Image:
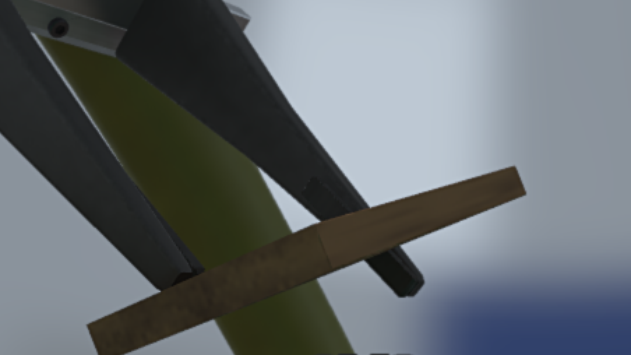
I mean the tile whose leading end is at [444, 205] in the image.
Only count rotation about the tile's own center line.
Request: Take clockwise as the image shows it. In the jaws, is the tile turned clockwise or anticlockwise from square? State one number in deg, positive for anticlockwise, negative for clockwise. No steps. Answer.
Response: 13.8

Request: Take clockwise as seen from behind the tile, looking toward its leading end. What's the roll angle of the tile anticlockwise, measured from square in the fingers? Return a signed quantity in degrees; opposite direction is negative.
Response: -13.8
